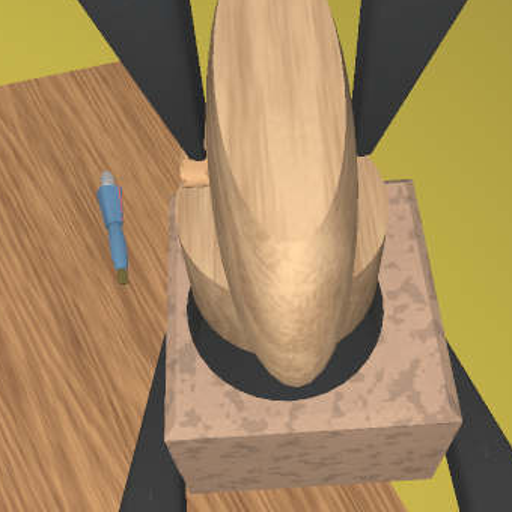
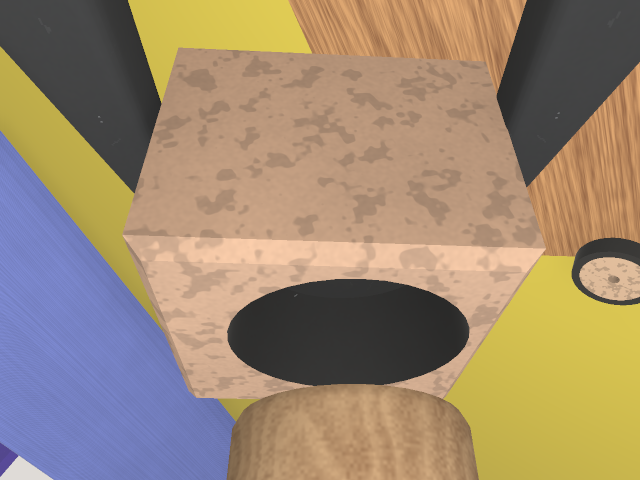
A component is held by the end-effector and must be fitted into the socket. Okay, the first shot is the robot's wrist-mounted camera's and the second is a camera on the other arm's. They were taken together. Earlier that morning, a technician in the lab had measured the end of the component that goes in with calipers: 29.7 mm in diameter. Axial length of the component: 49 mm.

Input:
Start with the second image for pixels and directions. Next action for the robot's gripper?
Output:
It's lined up and straight, so push it straight in.
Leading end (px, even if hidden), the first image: (283, 271)
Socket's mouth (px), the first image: (284, 303)
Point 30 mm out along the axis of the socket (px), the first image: (281, 210)
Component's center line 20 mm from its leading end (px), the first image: (281, 204)
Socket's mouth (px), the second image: (347, 343)
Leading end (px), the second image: (349, 425)
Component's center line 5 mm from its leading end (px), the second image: (350, 466)
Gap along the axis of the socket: 11.5 mm
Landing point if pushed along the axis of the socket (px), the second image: (347, 343)
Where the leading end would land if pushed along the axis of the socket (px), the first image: (284, 302)
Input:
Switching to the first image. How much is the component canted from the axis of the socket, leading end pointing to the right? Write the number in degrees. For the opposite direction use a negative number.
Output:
-0.2
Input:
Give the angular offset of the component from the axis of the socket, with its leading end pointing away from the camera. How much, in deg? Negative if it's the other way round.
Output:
0.0
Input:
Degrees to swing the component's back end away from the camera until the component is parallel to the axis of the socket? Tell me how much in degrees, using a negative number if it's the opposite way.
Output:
0.0
